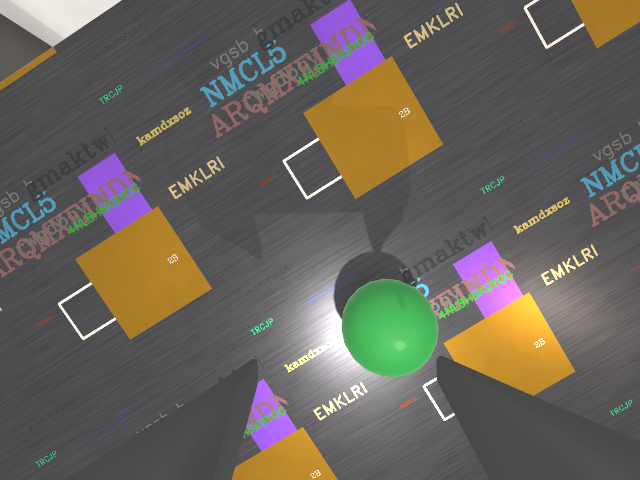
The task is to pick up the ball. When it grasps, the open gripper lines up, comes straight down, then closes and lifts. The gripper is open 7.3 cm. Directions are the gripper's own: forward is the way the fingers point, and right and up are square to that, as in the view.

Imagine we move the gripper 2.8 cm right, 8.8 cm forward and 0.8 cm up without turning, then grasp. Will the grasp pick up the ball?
Yes.

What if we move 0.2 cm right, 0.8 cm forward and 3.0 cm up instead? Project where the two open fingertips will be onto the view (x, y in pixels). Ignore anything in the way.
[262, 294] and [434, 291]

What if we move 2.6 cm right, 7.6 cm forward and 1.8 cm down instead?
[321, 339] and [431, 337]

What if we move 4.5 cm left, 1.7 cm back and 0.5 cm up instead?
[118, 383] and [326, 380]

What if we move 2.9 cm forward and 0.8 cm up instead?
[269, 327] and [415, 325]

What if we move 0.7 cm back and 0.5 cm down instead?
[254, 393] and [442, 390]

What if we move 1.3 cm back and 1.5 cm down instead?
[252, 426] and [449, 423]

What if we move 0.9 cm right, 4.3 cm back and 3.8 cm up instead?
[252, 312] and [532, 307]
